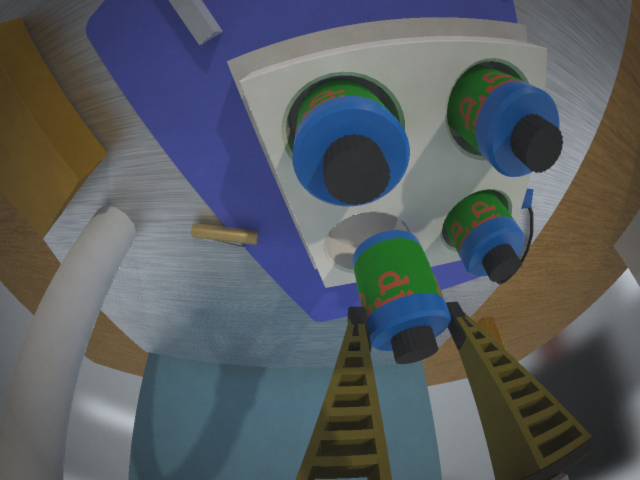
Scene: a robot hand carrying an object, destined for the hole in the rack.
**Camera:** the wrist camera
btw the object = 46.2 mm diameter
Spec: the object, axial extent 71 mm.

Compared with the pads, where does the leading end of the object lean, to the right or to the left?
left

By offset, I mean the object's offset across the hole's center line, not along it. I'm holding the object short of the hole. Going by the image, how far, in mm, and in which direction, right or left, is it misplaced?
11 mm, right
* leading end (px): (386, 254)
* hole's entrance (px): (368, 246)
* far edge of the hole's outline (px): (374, 270)
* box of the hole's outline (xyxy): [326, 214, 407, 272]
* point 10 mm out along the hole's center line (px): (370, 257)
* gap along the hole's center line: 9 mm
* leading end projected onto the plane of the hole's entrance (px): (383, 244)
